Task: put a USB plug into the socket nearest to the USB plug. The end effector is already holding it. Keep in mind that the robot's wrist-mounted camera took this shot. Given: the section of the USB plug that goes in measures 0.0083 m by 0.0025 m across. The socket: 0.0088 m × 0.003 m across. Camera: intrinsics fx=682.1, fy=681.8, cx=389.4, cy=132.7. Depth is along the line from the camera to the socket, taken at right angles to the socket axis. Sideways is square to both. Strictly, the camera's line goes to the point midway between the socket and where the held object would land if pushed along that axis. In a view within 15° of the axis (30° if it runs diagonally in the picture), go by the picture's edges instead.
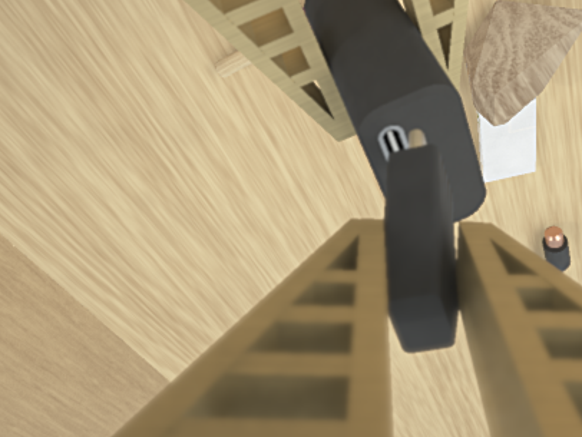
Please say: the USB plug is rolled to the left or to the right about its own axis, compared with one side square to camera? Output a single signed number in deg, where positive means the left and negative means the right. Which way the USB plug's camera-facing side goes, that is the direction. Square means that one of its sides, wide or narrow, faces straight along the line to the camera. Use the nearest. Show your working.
Across its leading end, its midline runs from (413, 151) to (428, 147)
Square to the camera, that would run from (413, 149) to (428, 149)
So it's rolled about 14° to the left
Answer: 14
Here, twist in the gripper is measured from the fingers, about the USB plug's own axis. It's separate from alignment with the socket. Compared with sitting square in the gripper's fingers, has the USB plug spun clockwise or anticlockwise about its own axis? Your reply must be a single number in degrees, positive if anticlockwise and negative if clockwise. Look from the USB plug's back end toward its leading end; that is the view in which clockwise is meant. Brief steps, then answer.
Across its leading end, its midline runs from (413, 151) to (428, 147)
Square in the fingers, that would run from (413, 149) to (428, 149)
So it's rolled about 18° anticlockwise
Answer: 18
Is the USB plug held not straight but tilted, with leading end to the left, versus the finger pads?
no
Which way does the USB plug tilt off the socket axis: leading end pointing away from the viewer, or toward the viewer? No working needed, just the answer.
away
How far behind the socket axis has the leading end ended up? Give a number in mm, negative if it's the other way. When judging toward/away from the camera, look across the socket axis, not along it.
-2.9
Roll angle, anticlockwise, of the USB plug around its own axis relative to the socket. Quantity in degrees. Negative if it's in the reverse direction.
-1
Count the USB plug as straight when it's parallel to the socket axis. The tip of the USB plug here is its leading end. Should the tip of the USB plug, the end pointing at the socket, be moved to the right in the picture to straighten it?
No
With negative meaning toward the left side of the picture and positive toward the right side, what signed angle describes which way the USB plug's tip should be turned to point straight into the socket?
-16°
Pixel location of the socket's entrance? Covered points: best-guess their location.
(395, 147)
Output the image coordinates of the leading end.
(420, 149)
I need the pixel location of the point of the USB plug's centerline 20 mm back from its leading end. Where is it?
(420, 230)
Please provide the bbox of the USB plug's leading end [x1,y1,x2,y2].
[408, 128, 432, 169]
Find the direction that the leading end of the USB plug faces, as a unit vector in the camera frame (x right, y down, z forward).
[0.04, -0.55, 0.84]
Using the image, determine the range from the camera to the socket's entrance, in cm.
11.9 cm
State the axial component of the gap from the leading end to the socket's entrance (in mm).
6.2
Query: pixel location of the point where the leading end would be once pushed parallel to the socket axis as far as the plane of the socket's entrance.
(408, 127)
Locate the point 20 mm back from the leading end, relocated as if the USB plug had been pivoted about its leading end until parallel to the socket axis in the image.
(466, 237)
